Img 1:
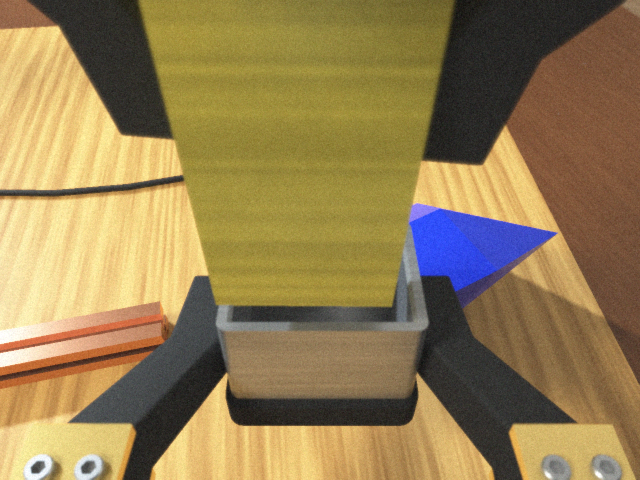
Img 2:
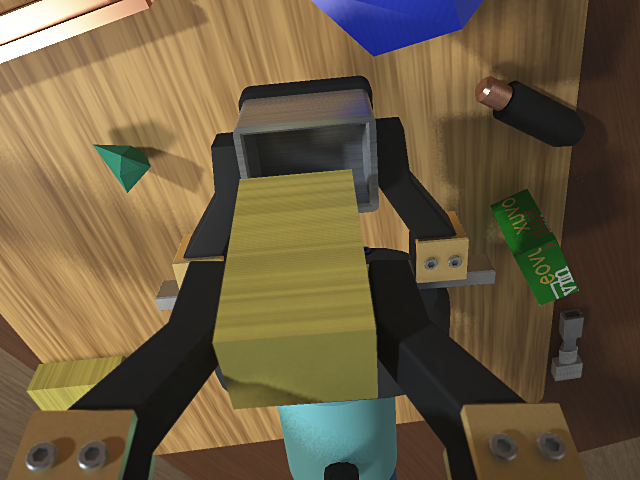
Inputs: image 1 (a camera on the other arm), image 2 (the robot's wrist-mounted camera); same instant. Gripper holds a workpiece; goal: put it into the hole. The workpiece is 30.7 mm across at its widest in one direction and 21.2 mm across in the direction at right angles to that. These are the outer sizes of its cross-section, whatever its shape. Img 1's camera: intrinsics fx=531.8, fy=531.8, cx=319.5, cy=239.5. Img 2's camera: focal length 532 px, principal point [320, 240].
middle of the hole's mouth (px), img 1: [322, 270]
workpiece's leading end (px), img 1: [305, 258]
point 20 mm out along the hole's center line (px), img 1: [322, 195]
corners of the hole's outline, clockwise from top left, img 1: [244, 228], [399, 228], [413, 319], [230, 319]
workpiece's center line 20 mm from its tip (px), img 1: [303, 180]
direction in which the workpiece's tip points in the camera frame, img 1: [-0.01, 0.64, 0.76]
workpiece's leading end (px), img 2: [299, 206]
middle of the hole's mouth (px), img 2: [308, 171]
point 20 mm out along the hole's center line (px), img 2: [308, 204]
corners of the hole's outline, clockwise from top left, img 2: [242, 136], [366, 124], [370, 204], [256, 214]
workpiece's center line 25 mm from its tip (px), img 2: [299, 263]
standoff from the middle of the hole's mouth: 9.8 mm
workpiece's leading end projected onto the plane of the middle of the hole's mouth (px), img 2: [300, 190]
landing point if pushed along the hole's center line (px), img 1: [306, 292]

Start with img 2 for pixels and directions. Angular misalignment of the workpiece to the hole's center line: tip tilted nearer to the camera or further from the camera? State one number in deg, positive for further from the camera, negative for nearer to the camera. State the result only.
-6

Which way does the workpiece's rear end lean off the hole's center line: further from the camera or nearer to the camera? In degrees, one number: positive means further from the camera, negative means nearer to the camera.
6

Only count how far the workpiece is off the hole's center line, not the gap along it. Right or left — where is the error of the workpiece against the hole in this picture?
Left

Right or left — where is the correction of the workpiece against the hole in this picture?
Right

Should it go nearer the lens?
Yes

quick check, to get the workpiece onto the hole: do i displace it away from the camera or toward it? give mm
toward the camera, 6.3 mm

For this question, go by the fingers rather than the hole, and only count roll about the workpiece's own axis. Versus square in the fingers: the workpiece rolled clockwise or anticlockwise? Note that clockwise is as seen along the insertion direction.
anticlockwise

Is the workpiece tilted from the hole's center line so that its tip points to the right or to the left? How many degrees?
left, 1°

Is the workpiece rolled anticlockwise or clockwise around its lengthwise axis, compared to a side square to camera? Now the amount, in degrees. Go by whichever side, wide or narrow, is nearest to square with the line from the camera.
anticlockwise, 6°

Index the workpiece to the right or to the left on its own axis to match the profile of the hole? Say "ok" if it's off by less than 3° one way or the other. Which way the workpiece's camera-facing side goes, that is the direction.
ok
